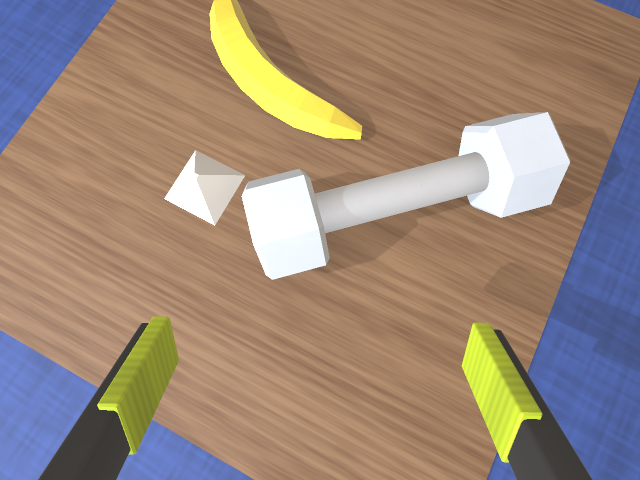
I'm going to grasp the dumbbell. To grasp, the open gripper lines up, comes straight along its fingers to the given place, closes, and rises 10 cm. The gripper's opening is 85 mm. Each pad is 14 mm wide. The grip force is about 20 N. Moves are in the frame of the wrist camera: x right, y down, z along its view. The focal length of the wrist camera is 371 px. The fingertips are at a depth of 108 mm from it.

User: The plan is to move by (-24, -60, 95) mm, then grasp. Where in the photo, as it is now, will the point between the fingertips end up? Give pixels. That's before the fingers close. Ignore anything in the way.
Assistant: (275, 184)

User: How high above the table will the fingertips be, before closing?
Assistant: 44 mm

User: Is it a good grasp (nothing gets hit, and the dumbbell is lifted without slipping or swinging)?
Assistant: No

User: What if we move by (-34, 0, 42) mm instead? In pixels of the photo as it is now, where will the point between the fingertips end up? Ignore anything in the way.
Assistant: (237, 313)

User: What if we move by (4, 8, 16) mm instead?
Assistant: (333, 352)

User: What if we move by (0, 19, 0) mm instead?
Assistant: (320, 406)

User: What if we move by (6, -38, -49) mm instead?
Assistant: (360, 185)

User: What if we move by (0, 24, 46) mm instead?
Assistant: (320, 368)

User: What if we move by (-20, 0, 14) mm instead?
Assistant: (259, 330)

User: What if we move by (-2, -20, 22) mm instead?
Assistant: (314, 267)

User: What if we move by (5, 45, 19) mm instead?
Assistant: (335, 459)
